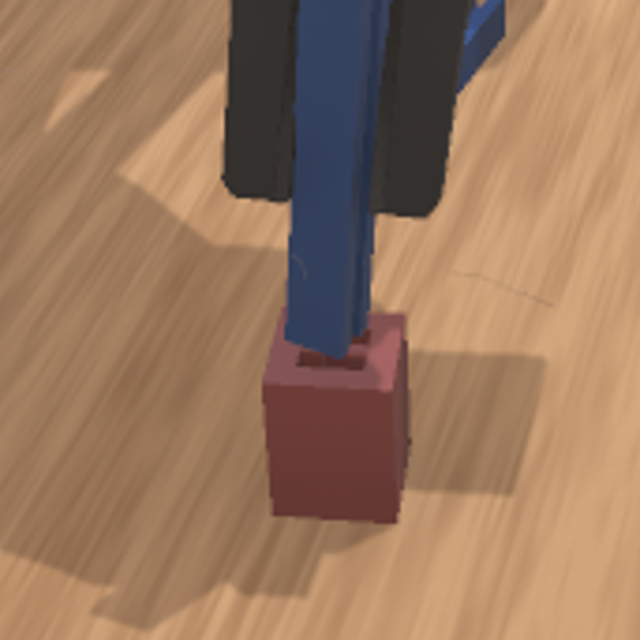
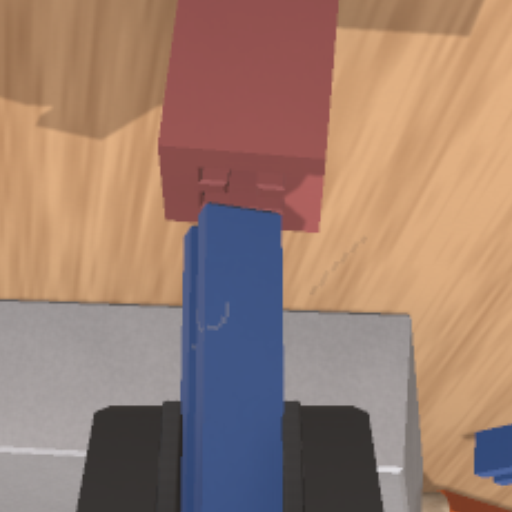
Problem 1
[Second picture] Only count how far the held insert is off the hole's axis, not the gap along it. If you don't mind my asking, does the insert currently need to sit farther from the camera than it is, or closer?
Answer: closer

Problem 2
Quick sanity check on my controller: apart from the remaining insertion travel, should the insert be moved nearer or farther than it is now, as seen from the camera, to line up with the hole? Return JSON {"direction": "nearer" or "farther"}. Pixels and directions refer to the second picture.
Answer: {"direction": "nearer"}

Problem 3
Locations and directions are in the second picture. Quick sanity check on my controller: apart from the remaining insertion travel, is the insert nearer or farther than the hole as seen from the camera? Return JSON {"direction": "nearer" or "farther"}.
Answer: {"direction": "farther"}

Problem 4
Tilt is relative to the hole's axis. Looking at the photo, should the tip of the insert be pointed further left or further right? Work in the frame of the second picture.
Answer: It should be pointed further right.

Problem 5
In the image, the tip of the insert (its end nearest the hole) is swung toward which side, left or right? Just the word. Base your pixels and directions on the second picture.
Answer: left

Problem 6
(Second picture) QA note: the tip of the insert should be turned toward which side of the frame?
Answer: Right

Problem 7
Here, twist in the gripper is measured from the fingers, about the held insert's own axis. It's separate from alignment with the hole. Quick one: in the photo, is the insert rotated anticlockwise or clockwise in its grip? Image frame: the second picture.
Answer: It's rotated clockwise in its grip.

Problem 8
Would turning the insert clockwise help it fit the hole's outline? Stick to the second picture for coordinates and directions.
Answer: No.

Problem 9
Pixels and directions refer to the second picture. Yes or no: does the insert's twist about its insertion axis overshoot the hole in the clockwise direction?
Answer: Yes
